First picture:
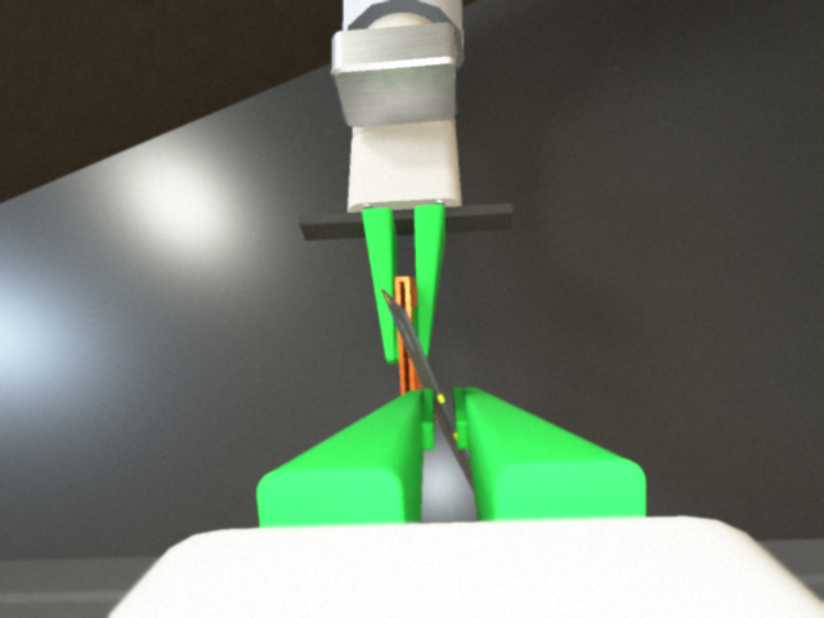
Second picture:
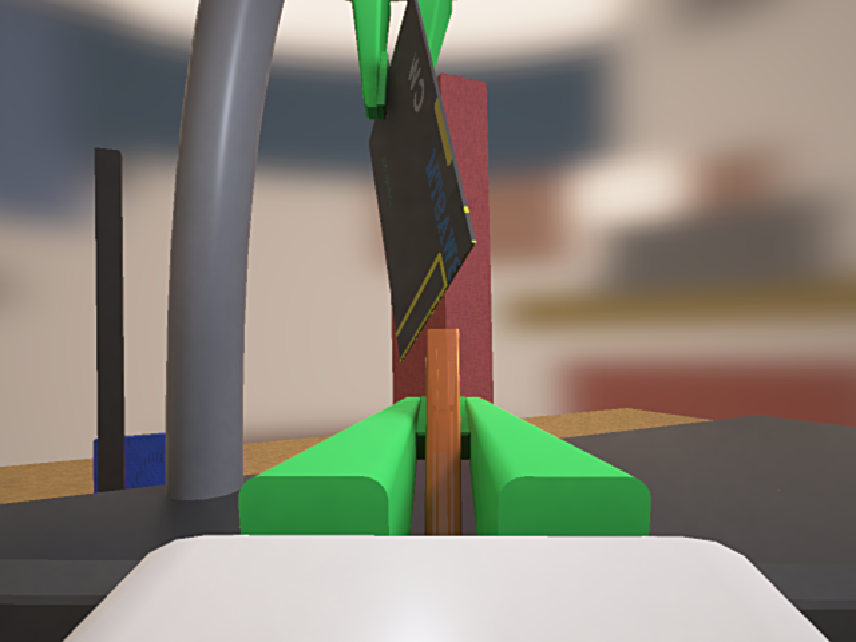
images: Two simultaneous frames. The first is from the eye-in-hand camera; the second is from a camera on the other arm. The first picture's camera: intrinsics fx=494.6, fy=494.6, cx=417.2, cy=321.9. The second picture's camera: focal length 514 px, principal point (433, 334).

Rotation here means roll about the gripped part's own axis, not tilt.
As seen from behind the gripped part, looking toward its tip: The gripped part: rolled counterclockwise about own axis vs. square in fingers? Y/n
yes
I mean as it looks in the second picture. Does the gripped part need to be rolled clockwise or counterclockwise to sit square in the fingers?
counterclockwise
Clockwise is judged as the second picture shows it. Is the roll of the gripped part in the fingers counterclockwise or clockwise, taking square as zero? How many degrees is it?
clockwise, 19.6°
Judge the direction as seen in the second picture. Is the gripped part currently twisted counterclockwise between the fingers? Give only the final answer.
no
